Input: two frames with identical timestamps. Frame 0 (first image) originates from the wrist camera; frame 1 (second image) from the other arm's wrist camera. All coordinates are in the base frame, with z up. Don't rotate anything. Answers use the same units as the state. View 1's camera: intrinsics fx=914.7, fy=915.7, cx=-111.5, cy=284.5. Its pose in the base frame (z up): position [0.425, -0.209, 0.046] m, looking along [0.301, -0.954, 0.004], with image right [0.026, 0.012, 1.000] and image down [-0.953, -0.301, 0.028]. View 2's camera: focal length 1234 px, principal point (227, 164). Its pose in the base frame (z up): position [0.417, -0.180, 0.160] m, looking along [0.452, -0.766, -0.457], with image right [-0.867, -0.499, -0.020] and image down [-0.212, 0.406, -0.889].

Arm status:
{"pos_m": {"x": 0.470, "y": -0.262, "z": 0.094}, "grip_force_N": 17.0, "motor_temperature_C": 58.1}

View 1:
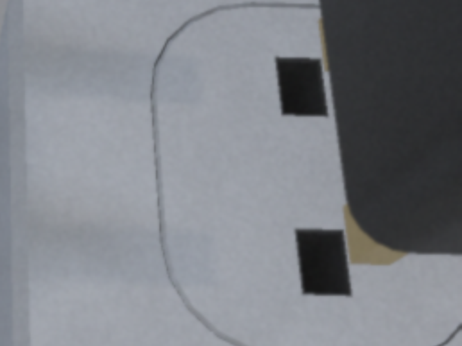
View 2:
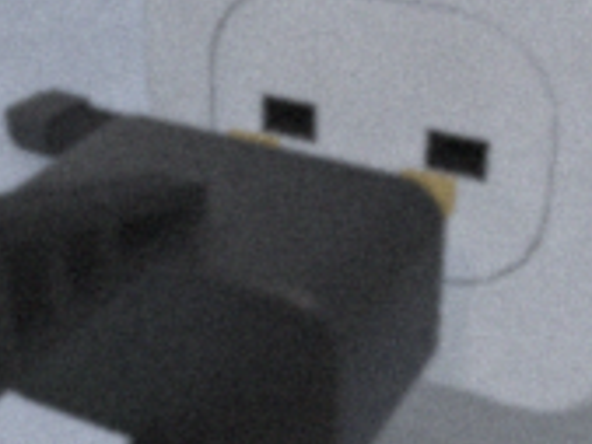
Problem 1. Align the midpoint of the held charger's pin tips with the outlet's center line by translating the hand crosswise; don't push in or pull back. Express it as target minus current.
{"x": 0.000, "y": 0.000, "z": 0.000}
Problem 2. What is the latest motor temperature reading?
58.1 C
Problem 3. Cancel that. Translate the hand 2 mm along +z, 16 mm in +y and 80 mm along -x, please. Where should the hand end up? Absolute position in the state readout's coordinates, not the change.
{"x": 0.390, "y": -0.246, "z": 0.096}
